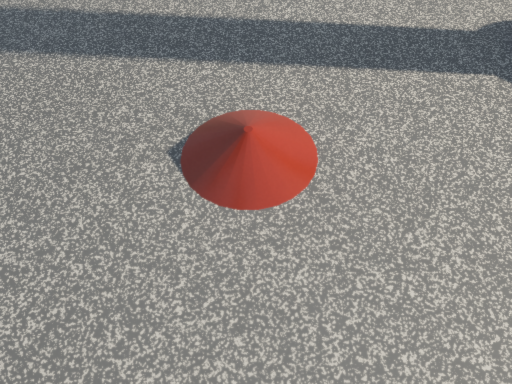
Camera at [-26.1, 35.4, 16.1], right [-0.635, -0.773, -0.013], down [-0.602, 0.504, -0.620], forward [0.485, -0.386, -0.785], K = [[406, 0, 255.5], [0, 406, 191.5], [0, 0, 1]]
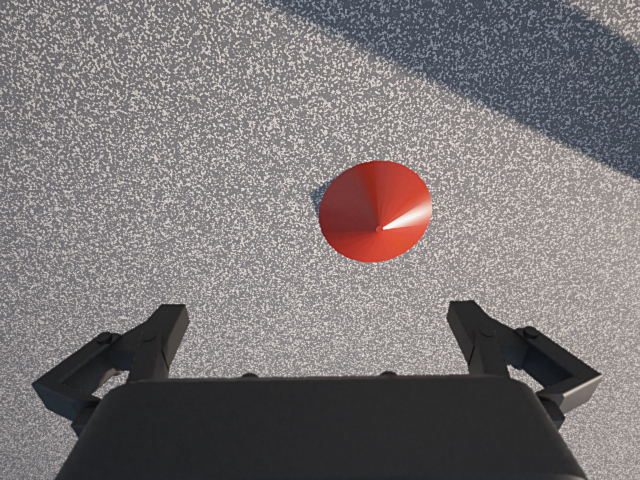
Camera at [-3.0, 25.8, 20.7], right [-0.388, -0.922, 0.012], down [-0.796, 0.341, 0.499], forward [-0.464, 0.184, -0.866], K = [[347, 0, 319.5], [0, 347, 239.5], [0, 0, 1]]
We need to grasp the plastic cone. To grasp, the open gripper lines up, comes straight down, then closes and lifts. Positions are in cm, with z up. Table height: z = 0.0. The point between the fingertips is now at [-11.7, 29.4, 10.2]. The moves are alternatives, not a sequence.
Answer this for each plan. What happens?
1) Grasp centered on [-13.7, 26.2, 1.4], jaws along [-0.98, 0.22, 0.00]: It slips out of the fingers as they lift.
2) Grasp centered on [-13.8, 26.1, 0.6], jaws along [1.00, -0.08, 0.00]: It slips out of the fingers as they lift.
